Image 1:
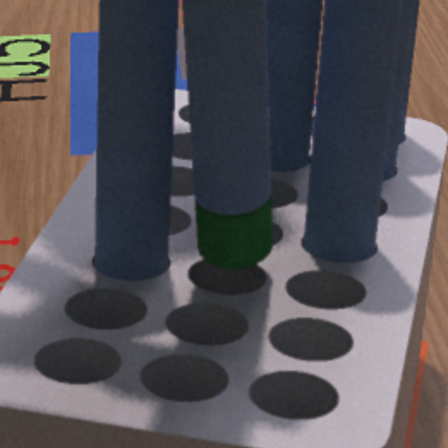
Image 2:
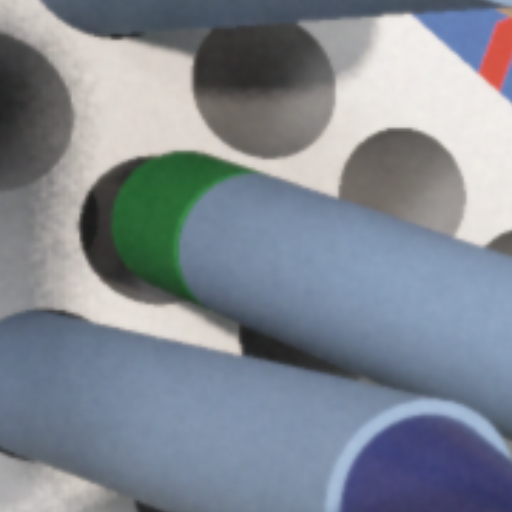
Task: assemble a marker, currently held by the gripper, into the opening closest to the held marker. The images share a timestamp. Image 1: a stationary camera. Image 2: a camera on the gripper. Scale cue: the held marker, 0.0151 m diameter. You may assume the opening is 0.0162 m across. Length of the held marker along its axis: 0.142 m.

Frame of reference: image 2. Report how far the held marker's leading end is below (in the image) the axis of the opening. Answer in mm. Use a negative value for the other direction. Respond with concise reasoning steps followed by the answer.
Leading end at x=179, y=219, opening at x=159, y=230
Gap along the axis ≈ 5.6 mm
Pushed straight in, it lands at x=158, y=217
Its miss has a component of 13.4 px up in the image
Scale that way ≈ 9.25 px/mm
Offset = 13.4 / 9.25 = 1.4 mm
Answer: -1.4
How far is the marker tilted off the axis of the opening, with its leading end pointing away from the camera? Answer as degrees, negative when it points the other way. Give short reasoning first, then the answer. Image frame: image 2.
Leading end at x=179, y=219
50 mm back along its center line: x=468, y=330
If it were straight, that would be at x=415, y=245
The difference has a component of 65.4 px farther from the camera
At about 10.5 px/mm, that's 65.4 / 10.5 = 6.2 mm
Its rear end leans asin(6.2 / 50) = 7° that way, so its leading end points closer to the camera
Answer: -7
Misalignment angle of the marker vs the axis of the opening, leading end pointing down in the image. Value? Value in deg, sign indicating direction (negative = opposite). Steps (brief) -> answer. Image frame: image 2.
Leading end at x=179, y=219
50 mm back along its center line: x=468, y=330
If it were straight, that would be at x=415, y=245
The difference has a component of 79.4 px down in the image
At about 11.29 px/mm, that's 79.4 / 11.29 = 7.0 mm
Its rear end leans asin(7.0 / 50) = 8° that way, so its leading end points up in the image
Answer: -8
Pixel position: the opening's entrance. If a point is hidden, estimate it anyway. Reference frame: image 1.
x=227, y=275
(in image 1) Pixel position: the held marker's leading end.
x=235, y=249
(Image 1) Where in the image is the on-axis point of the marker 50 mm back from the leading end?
x=225, y=31
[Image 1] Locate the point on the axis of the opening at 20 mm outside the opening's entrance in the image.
x=232, y=186
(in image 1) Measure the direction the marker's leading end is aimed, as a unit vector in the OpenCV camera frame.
[0.07, 0.79, 0.61]
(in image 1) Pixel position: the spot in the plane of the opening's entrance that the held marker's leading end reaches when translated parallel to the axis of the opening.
x=233, y=274
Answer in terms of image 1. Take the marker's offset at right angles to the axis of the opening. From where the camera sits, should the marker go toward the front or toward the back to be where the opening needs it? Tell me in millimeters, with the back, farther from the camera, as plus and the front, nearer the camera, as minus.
-0.7 mm
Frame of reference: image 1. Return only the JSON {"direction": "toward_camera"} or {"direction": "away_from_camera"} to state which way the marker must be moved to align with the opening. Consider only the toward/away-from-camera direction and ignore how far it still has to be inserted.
{"direction": "toward_camera"}
